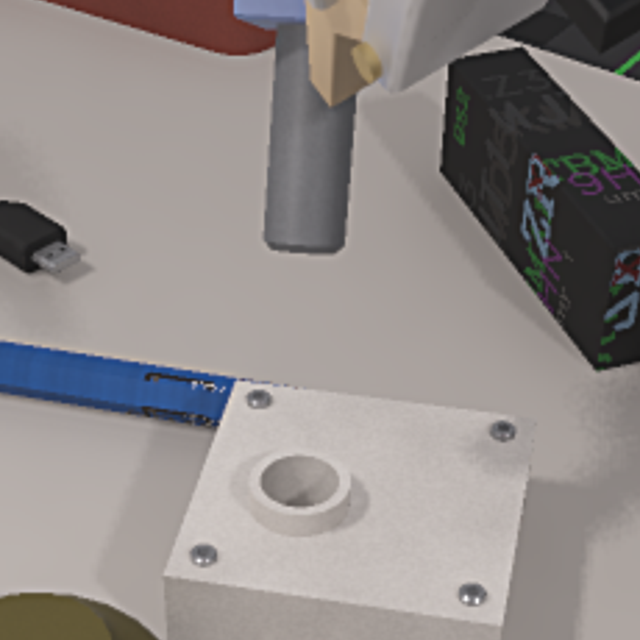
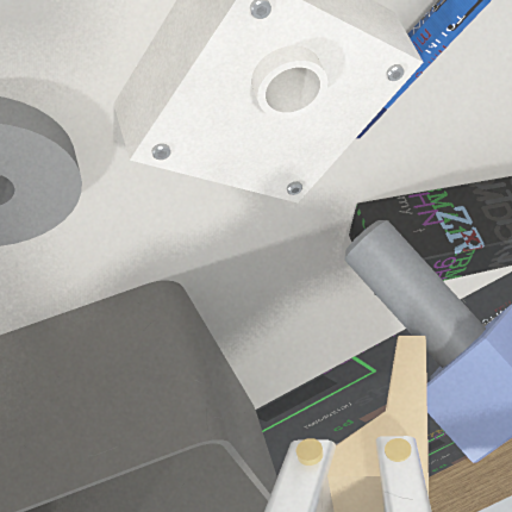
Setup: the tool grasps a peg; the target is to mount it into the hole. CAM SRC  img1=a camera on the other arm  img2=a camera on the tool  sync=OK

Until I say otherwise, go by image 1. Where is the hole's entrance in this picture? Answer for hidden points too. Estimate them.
[299, 481]
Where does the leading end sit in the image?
[303, 251]
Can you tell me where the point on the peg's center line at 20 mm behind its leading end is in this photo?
[313, 110]
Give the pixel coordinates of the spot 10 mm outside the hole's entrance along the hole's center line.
[300, 434]
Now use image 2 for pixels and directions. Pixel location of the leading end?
[362, 236]
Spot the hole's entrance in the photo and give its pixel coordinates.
[293, 90]
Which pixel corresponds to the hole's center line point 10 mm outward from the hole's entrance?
[306, 121]
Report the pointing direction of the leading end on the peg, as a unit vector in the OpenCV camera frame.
[-0.67, -0.74, 0.05]
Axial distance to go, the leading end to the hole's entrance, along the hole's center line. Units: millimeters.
43.7 mm
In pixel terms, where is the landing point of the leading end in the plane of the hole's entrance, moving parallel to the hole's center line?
[297, 91]
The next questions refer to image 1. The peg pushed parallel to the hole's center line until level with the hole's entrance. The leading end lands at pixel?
[299, 476]
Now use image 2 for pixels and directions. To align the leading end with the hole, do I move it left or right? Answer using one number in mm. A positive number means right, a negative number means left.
-0.9
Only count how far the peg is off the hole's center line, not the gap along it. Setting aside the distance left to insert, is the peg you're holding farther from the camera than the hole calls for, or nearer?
Farther
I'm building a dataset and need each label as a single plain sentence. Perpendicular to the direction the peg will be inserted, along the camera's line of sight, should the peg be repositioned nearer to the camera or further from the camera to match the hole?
It should be repositioned nearer to the camera.
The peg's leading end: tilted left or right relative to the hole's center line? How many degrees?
Left, 18°
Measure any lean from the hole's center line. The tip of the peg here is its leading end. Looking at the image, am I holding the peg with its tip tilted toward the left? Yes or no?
Yes
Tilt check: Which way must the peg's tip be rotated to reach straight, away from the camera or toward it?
The tip must be rotated 24° away from the camera.
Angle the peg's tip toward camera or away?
away
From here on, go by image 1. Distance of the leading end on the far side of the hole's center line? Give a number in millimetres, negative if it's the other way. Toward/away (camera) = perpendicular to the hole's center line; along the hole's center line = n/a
1.2
